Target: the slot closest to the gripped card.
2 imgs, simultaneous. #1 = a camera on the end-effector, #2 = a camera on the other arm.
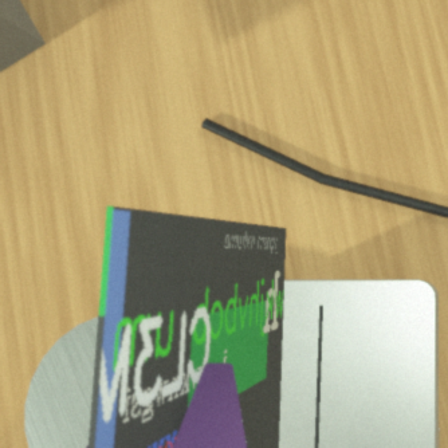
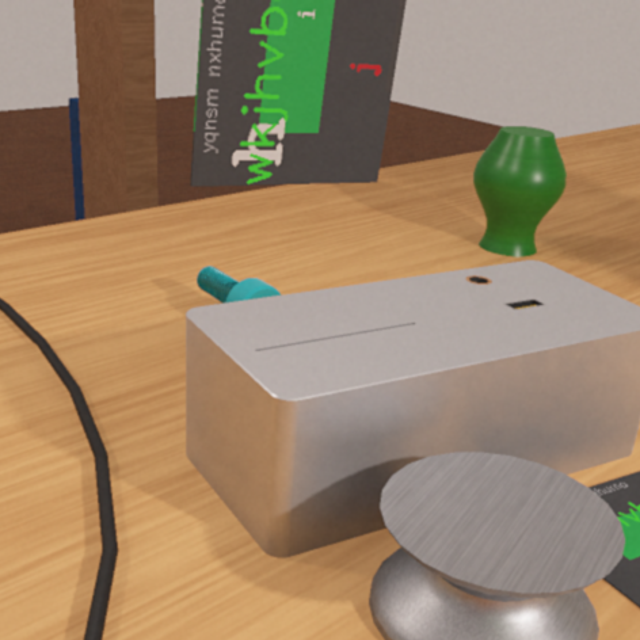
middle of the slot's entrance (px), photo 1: [318, 399]
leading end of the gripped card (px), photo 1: [281, 340]
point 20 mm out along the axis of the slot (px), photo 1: [304, 410]
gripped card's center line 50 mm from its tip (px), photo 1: [202, 375]
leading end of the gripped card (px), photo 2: [288, 184]
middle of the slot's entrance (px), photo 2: [339, 336]
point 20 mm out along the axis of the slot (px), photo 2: [344, 270]
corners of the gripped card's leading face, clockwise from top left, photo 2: [195, 185], [371, 181], [373, 182], [196, 186]
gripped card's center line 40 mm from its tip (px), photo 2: [308, 15]
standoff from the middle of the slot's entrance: 46.1 mm
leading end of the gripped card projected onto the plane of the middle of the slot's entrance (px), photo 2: [280, 348]
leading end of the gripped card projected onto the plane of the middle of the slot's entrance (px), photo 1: [316, 329]

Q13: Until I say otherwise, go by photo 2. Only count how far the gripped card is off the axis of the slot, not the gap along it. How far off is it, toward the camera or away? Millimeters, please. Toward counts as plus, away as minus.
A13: +11.5 mm

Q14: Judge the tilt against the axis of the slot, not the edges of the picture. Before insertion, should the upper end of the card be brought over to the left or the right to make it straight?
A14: left

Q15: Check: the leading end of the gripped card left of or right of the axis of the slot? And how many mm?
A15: left, 16.5 mm

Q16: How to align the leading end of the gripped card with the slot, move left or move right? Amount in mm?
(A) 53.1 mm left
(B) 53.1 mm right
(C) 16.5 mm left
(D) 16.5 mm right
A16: D

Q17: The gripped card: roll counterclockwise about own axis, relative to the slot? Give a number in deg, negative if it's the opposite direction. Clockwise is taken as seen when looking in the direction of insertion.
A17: 0
